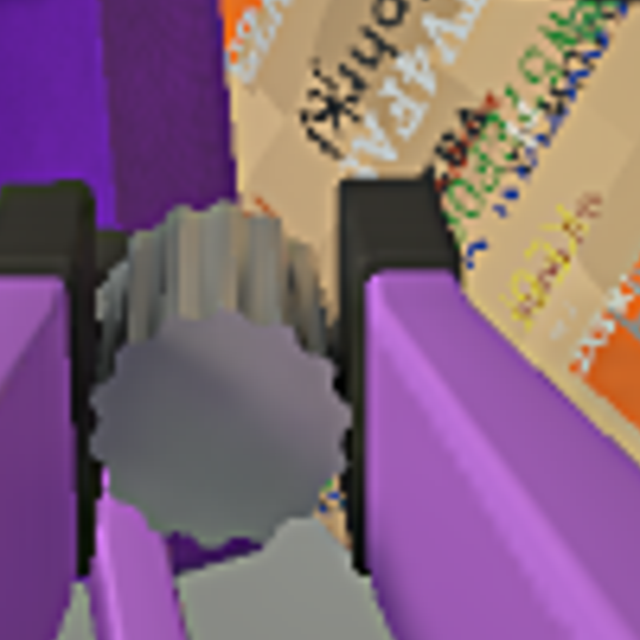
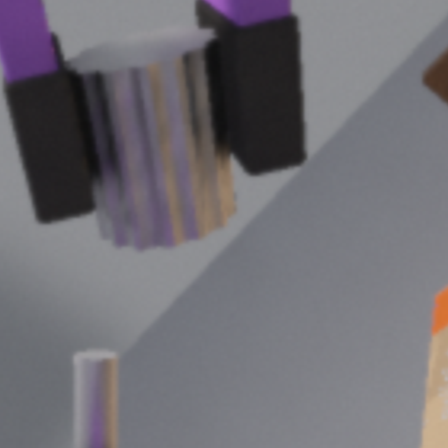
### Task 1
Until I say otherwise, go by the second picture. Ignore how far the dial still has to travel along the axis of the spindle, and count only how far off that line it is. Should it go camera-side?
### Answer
Yes.

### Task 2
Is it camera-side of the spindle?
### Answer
No.

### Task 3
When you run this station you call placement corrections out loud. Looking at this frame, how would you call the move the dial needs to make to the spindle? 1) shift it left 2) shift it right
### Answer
1

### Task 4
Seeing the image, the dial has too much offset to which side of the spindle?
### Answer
The right

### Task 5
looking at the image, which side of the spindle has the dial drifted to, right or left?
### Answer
right

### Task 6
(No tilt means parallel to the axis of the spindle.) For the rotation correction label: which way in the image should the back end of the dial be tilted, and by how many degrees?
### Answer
Right, 10.7°

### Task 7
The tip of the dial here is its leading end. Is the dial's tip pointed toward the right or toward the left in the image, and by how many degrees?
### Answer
Toward the right, 10.7°

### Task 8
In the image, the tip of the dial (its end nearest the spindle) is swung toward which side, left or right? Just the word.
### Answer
right

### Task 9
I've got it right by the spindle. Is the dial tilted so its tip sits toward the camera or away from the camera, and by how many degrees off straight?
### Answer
Tip away from the camera, 19.2°
